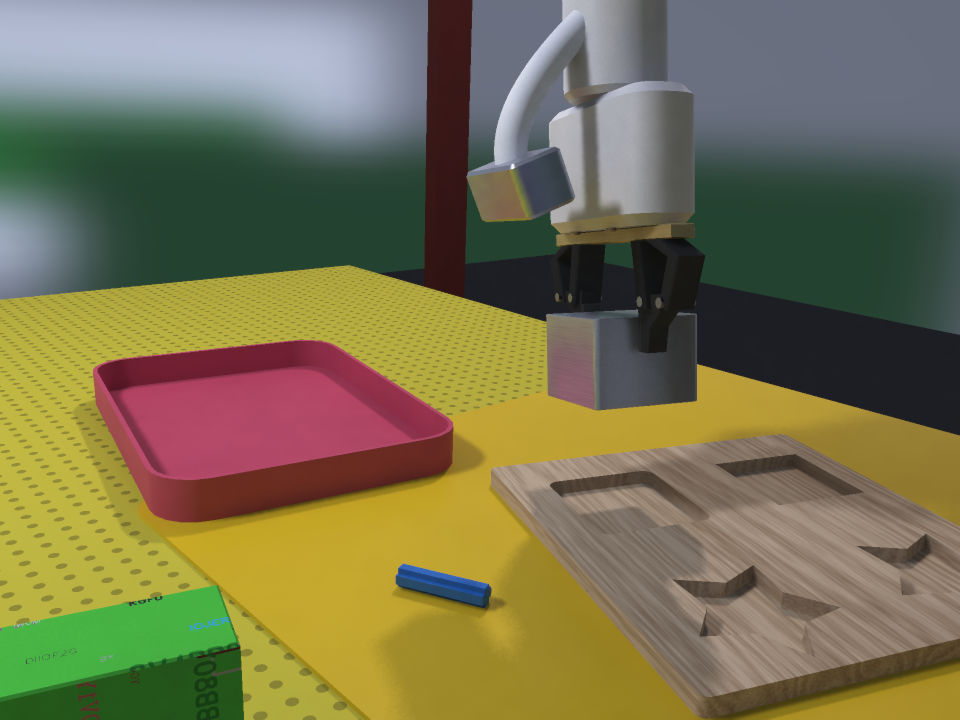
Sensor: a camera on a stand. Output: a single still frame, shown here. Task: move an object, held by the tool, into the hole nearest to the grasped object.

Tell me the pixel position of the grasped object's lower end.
[619, 398]
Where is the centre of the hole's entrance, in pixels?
[627, 500]
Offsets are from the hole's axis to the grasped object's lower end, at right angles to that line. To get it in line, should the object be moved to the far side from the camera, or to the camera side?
To the camera side, 7.3 mm.
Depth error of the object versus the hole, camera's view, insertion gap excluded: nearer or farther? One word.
farther
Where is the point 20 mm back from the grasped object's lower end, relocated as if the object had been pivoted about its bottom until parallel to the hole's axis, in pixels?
[623, 356]
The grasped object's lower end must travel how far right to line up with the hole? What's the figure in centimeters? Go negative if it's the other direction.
0.73
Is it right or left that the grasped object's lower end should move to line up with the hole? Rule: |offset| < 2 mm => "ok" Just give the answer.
right
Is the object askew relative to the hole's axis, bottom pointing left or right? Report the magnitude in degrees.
right, 5.2°
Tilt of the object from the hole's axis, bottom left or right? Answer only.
right
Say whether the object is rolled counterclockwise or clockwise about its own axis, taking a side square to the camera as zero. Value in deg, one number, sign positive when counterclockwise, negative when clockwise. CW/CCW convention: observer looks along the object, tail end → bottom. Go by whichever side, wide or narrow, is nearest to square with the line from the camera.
29.1
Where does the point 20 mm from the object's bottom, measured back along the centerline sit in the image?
[619, 355]
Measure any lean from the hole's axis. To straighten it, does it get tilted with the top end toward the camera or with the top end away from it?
Top toward
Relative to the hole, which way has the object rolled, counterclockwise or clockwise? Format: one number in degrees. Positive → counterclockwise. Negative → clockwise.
0.0
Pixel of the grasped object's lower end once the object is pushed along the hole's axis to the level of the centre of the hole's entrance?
[612, 492]
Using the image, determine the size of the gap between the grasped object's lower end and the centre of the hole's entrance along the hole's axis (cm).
4.76 cm
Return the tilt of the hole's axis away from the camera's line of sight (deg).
65.6°
